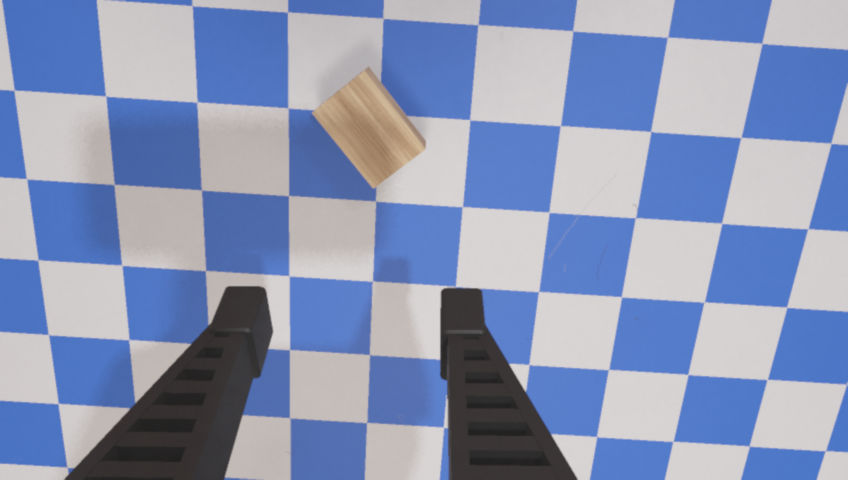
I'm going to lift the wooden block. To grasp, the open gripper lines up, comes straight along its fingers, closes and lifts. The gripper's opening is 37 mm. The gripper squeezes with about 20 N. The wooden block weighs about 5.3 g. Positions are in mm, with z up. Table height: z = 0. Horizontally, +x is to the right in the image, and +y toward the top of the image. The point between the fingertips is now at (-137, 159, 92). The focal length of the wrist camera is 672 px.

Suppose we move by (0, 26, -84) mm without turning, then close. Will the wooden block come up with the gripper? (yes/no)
no
